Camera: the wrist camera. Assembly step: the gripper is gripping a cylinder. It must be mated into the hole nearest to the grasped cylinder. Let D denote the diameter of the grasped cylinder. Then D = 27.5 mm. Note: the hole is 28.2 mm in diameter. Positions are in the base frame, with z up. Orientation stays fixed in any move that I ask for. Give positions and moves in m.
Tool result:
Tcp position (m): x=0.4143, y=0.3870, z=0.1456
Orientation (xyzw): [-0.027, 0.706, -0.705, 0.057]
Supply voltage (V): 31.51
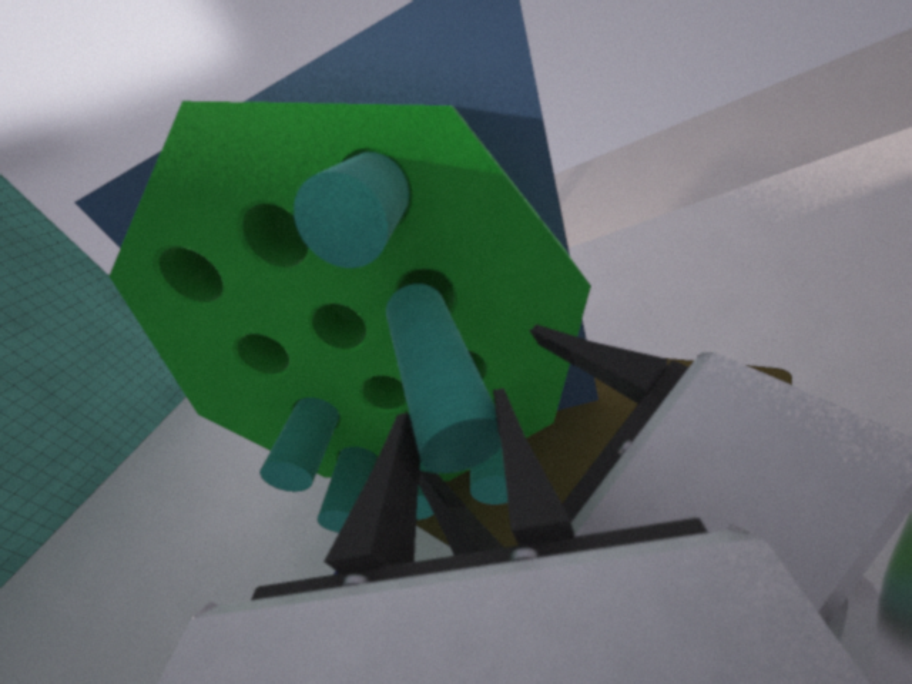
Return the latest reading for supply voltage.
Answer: 31.51 V
